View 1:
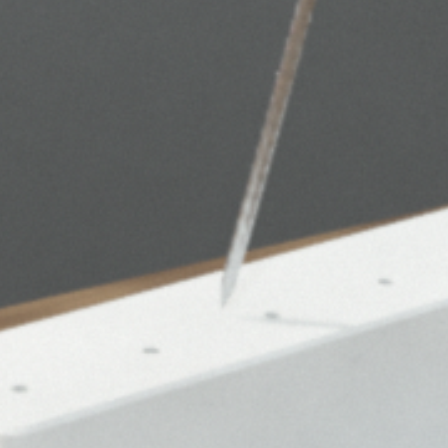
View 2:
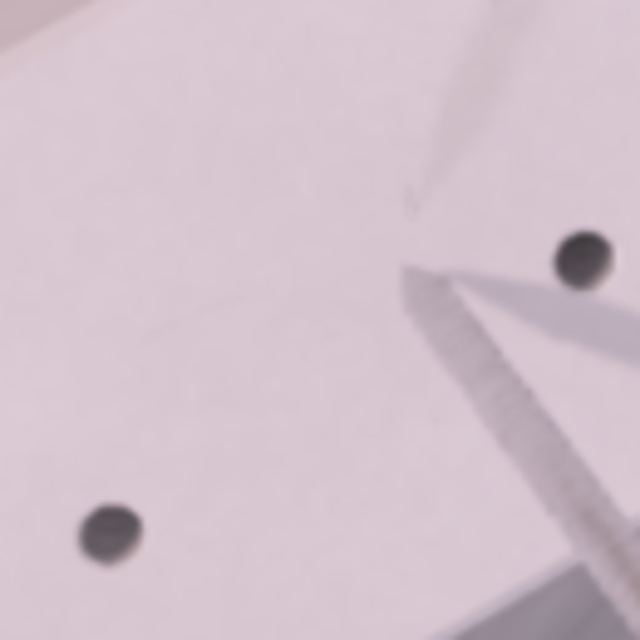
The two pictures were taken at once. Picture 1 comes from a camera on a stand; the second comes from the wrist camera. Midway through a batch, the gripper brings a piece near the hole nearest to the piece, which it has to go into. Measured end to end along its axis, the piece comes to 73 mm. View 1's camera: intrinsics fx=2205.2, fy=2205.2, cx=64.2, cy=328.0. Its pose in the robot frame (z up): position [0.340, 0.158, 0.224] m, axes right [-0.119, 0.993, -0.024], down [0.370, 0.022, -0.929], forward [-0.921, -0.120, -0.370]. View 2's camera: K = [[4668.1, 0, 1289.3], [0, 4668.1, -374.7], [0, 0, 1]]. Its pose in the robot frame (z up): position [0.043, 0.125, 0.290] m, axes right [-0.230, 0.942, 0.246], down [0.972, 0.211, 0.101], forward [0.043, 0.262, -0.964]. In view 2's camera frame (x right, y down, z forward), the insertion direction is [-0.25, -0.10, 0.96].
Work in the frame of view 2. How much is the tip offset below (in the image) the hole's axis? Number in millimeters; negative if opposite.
-0.5
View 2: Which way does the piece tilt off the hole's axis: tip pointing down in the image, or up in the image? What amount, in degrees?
up, 9 degrees
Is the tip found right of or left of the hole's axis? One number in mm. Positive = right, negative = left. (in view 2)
-6.6
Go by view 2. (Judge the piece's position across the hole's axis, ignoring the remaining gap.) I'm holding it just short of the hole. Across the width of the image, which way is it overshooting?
To the left.
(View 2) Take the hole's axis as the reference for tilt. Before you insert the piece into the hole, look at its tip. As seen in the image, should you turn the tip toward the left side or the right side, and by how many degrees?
The right side, 12 degrees
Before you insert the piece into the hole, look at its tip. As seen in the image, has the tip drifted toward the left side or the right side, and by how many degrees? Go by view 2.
The left side, 12 degrees
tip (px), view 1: (221, 307)
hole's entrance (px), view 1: (273, 314)
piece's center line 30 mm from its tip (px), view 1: (281, 92)
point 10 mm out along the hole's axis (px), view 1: (274, 239)
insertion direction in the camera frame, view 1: [0.02, 0.93, 0.37]
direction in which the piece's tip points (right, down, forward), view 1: [-0.20, 0.85, 0.49]
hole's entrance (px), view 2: (585, 261)
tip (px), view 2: (404, 267)
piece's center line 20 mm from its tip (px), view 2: (575, 499)
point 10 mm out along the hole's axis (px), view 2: (614, 329)
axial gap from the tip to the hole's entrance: 1.2 mm
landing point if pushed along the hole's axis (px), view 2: (402, 259)
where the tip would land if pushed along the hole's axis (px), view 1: (221, 316)
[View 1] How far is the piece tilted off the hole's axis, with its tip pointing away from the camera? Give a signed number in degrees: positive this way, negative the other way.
7
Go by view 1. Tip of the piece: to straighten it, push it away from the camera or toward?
Toward
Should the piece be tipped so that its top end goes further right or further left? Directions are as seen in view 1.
left
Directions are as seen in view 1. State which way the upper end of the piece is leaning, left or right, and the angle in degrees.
Right, 14 degrees
